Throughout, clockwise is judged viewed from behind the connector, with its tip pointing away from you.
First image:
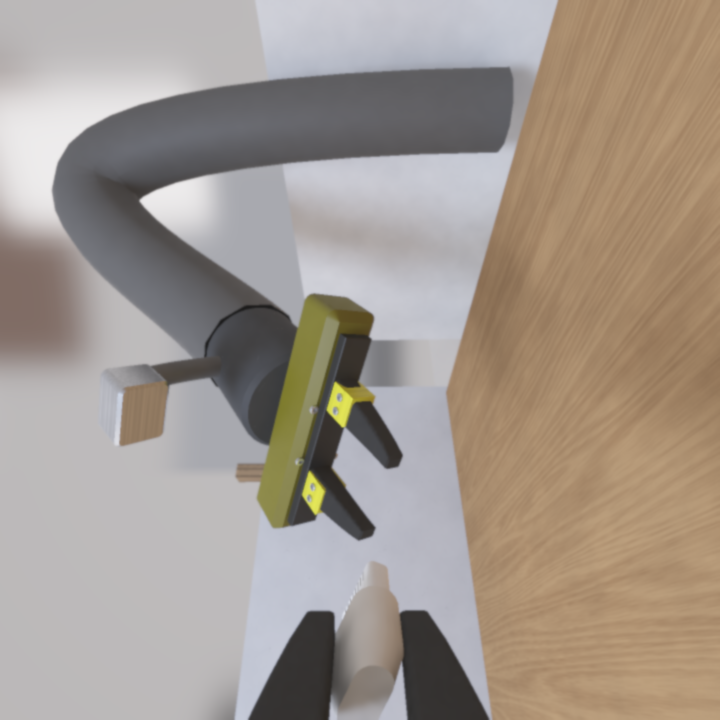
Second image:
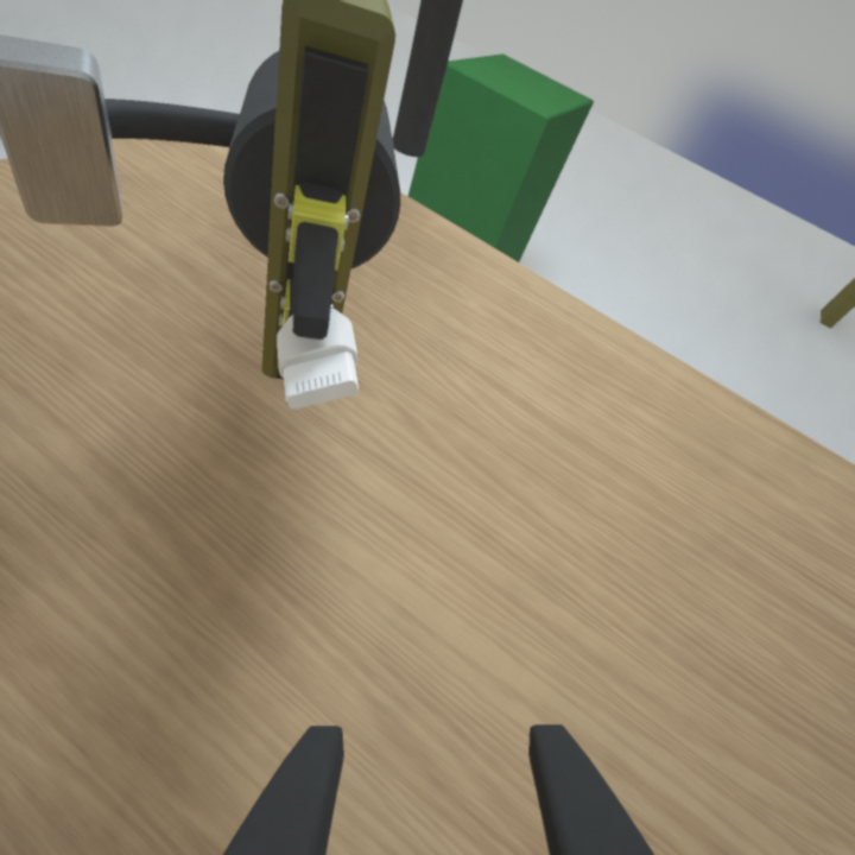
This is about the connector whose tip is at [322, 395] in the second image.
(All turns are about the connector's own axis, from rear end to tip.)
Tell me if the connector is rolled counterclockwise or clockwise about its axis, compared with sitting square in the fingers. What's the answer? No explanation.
Clockwise
